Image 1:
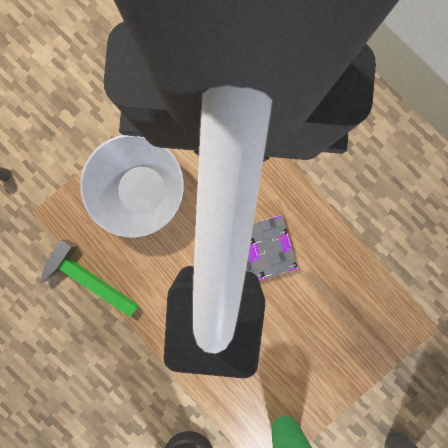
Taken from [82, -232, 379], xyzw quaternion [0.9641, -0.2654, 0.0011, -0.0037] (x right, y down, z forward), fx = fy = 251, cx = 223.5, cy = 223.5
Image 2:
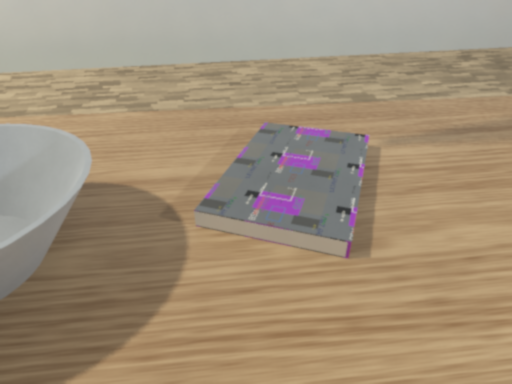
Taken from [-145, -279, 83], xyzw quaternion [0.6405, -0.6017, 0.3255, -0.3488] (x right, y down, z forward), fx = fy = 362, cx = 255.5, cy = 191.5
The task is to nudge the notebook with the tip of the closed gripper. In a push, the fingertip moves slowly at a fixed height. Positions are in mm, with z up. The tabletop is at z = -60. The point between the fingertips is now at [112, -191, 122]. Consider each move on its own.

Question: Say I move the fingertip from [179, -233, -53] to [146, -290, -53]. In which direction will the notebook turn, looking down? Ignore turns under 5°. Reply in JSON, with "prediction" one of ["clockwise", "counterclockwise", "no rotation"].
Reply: {"prediction": "clockwise"}

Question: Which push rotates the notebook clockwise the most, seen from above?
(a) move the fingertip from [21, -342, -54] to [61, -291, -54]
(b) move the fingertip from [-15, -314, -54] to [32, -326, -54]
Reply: (a)

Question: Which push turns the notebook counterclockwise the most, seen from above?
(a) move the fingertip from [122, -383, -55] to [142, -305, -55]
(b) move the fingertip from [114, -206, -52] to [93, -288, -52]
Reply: (a)

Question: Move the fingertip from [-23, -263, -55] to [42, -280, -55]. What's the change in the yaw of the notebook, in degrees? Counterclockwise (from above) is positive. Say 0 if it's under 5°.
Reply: 0

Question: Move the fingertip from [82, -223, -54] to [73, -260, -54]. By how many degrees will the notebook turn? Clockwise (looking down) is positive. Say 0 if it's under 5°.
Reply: -10

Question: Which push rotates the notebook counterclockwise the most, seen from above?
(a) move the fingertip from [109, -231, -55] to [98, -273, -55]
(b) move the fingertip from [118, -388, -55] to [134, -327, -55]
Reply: (b)
